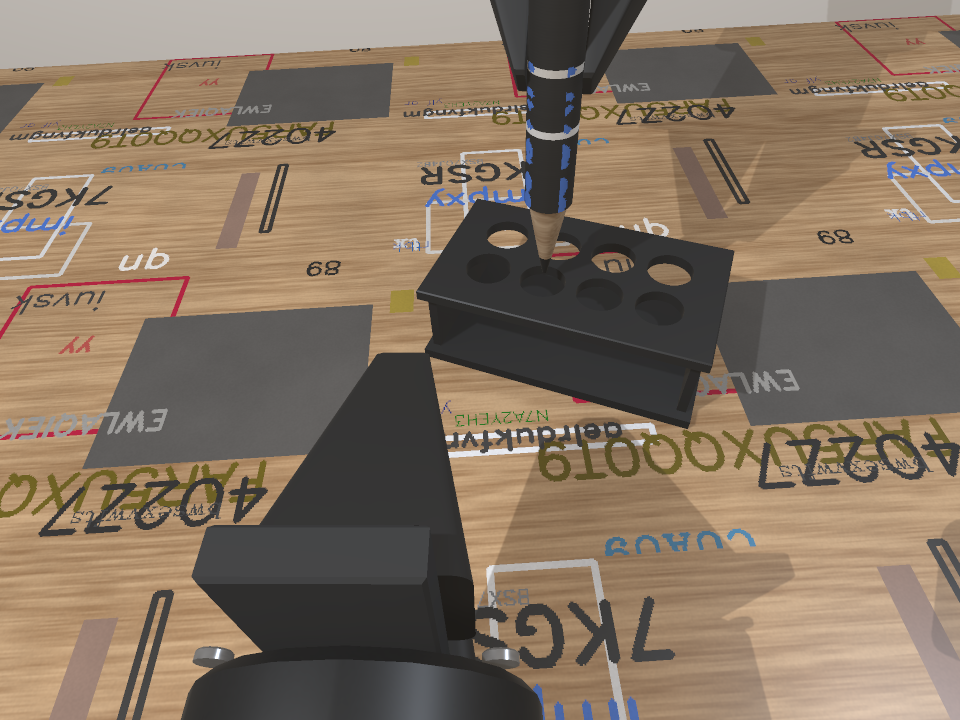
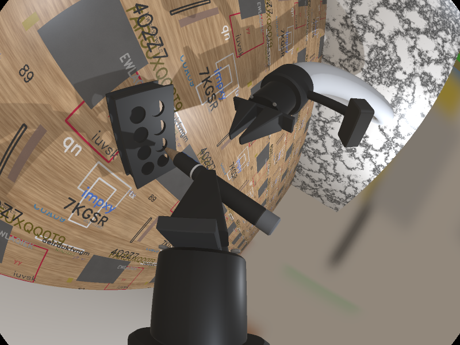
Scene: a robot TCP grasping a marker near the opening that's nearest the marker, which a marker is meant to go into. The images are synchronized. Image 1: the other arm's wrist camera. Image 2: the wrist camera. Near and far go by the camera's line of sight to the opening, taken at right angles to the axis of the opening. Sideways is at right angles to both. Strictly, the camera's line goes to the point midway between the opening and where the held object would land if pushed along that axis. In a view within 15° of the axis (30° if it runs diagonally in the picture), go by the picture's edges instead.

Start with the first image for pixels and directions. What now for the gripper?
It's lined up and straight, so push it straight in.
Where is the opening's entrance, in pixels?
[542, 280]
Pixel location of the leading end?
[544, 271]
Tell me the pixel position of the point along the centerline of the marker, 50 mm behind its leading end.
[552, 125]
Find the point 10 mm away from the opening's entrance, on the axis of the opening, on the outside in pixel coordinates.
[544, 257]
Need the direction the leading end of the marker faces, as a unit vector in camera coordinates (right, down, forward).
[0.04, 0.65, 0.75]
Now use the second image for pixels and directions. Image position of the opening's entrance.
[161, 145]
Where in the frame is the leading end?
[162, 146]
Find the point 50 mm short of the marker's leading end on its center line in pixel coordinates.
[196, 172]
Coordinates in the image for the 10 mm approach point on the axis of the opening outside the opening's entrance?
[166, 149]
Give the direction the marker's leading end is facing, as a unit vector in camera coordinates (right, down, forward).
[-0.76, -0.49, 0.42]
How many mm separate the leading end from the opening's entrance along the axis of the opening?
3.8 mm
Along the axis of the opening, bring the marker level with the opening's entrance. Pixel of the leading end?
[160, 144]
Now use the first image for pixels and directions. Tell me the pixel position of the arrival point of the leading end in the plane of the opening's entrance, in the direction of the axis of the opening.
[543, 280]
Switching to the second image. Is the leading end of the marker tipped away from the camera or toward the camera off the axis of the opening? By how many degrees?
0°
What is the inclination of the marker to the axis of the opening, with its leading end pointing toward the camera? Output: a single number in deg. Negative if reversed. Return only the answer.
0
